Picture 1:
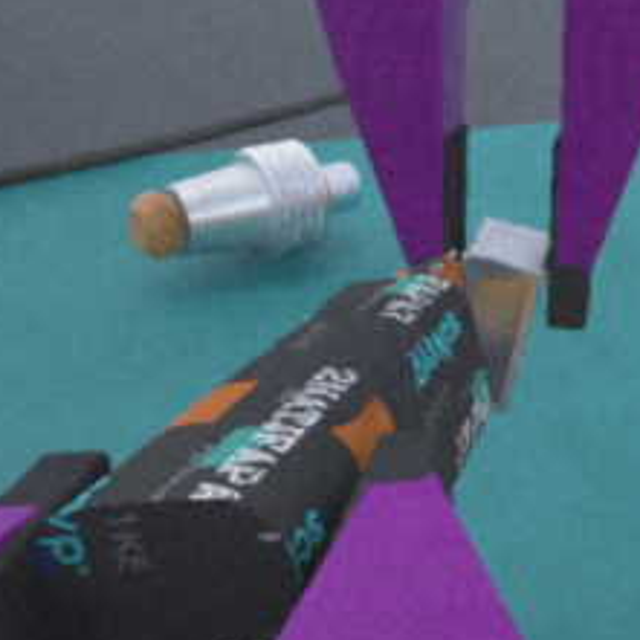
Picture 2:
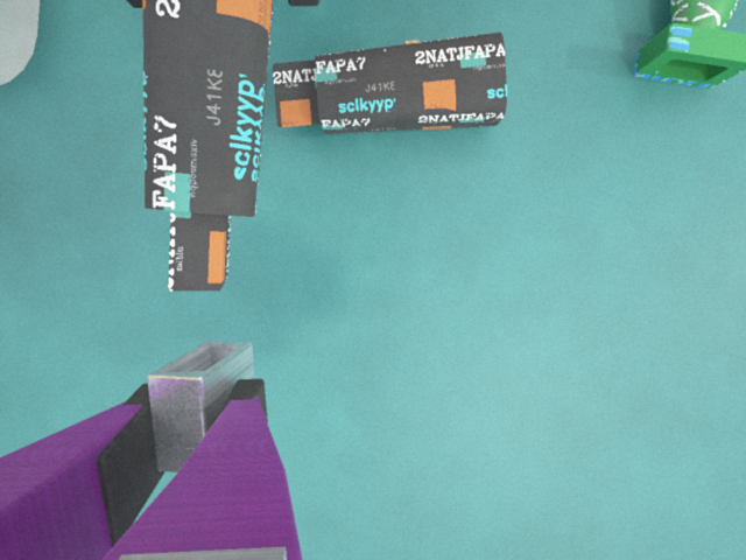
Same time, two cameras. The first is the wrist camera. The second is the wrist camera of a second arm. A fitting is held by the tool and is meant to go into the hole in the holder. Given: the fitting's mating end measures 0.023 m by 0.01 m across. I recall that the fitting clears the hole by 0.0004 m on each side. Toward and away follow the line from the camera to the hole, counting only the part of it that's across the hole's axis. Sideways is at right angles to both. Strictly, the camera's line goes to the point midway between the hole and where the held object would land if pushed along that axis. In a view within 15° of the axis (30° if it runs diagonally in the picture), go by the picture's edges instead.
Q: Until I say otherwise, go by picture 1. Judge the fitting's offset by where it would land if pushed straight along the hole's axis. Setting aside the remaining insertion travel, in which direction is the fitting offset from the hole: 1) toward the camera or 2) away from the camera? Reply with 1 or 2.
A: 1

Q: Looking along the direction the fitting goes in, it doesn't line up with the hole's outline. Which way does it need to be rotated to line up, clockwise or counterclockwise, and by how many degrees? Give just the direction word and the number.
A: clockwise 23

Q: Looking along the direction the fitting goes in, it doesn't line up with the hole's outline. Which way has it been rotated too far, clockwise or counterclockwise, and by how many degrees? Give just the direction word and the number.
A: counterclockwise 23

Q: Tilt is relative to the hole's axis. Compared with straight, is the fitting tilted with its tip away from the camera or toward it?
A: It's tilted with its tip toward the camera.

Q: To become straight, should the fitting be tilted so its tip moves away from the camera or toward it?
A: It should be tilted so its tip moves away from the camera.

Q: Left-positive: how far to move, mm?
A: -8 mm

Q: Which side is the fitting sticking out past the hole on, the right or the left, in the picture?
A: left

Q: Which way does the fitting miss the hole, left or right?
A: left

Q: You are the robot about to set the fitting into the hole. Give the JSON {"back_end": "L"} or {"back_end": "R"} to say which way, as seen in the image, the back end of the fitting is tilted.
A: {"back_end": "L"}

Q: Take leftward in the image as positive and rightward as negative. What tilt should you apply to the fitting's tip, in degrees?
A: 5°
